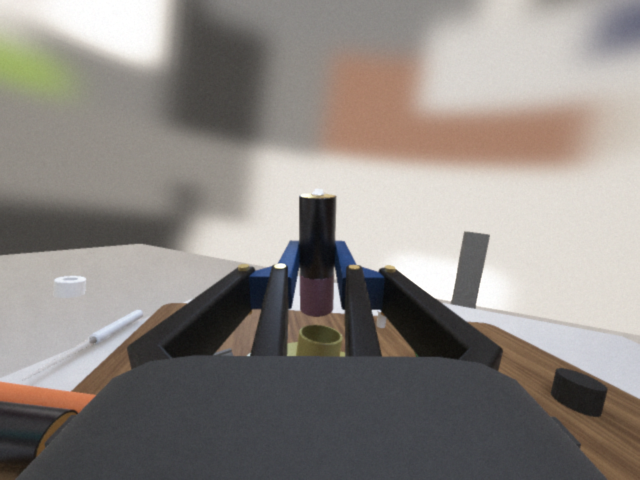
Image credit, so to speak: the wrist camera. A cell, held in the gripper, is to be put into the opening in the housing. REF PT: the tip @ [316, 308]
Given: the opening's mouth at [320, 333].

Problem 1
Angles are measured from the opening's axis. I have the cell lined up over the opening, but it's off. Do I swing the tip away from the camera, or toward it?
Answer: Toward the camera.
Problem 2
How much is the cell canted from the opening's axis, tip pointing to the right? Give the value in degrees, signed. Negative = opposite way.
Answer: 7
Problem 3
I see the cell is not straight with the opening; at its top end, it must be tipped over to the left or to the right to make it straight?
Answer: It must be tipped to the right.
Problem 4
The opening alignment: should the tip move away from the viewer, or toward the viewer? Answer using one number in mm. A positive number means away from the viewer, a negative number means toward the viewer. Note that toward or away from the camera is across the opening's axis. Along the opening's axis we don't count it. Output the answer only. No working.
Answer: -10.9
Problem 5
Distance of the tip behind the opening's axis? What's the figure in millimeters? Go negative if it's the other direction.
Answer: 10.9
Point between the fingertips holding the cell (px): [317, 252]
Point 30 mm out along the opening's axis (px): [328, 283]
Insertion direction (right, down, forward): [-0.14, 0.99, 0.08]
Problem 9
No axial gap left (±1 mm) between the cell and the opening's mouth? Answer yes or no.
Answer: No
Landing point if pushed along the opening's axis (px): [314, 324]
